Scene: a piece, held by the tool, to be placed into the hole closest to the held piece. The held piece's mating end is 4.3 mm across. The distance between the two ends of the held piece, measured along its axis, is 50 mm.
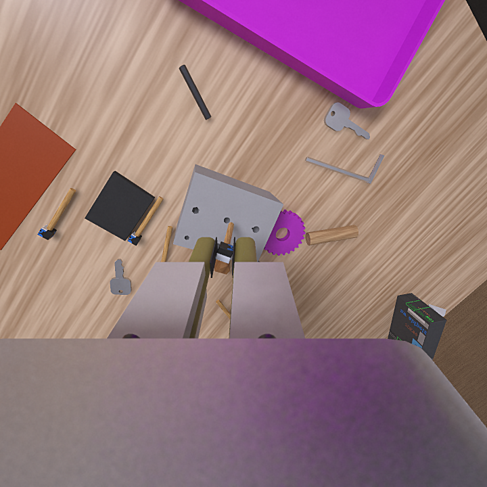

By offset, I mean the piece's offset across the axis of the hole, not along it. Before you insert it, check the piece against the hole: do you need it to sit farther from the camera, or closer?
Closer
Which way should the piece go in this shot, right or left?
It should go left.
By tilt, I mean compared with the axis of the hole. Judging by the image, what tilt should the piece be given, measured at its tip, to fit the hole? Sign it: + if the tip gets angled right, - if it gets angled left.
-11°
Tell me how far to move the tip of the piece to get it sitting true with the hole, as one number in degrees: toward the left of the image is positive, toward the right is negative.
11°
